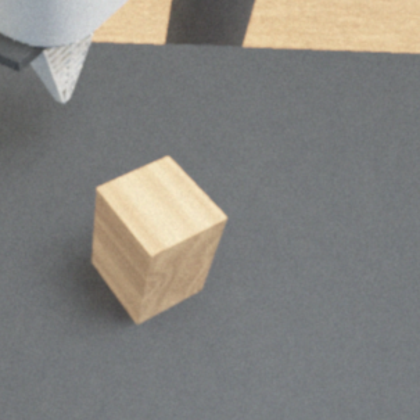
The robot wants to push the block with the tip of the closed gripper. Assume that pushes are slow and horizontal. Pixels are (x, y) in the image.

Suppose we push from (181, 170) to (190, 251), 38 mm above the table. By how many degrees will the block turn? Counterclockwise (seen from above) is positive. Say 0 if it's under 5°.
-32
